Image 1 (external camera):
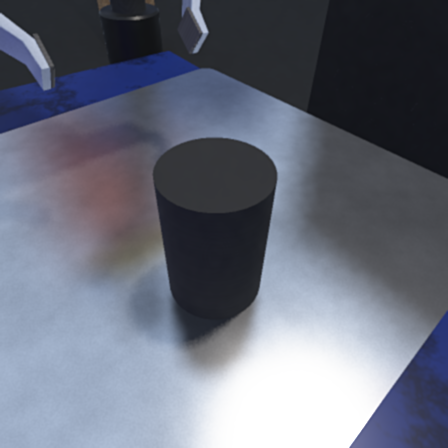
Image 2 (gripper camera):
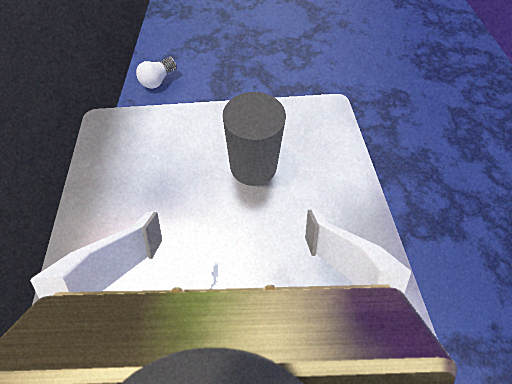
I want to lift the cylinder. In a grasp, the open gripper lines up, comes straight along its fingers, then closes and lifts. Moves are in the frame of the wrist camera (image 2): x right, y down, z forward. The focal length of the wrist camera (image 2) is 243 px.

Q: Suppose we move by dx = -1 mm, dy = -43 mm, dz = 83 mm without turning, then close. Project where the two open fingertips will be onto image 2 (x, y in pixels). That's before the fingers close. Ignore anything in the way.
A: (194, 168) and (287, 167)

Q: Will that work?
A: No.

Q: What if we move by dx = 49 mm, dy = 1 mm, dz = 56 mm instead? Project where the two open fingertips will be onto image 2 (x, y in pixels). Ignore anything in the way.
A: (245, 218) and (350, 216)

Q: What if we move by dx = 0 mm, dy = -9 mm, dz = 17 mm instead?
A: (170, 210) and (300, 207)

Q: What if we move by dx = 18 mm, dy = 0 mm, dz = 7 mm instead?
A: (192, 224) and (330, 222)

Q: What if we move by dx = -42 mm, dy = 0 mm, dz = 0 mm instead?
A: (92, 226) and (238, 223)

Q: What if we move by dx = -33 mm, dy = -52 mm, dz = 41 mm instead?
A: (137, 152) and (252, 151)

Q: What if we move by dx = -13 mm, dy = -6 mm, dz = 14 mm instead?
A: (148, 214) and (282, 212)

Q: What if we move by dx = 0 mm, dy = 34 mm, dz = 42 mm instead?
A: (181, 262) and (295, 260)

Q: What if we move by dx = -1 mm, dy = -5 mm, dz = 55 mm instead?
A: (184, 210) and (291, 208)
